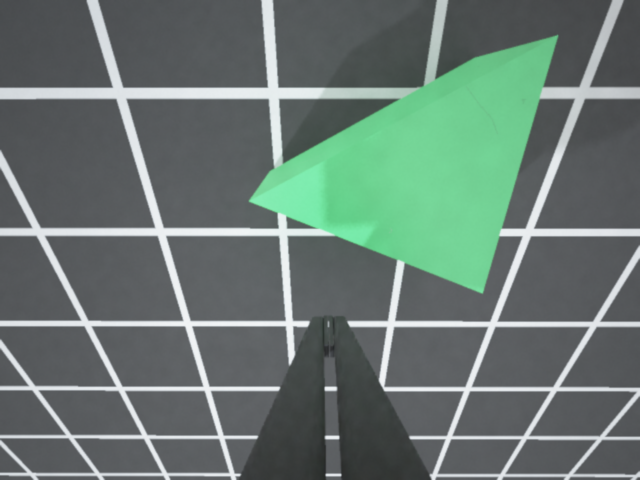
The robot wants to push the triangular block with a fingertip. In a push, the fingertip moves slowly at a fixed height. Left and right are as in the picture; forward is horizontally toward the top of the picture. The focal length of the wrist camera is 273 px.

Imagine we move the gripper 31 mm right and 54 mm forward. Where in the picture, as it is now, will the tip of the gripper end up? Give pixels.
[437, 180]

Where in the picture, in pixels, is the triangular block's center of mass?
[405, 178]

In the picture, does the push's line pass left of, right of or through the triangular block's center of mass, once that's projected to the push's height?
Right of it

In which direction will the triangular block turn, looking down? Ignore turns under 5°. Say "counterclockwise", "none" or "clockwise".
counterclockwise
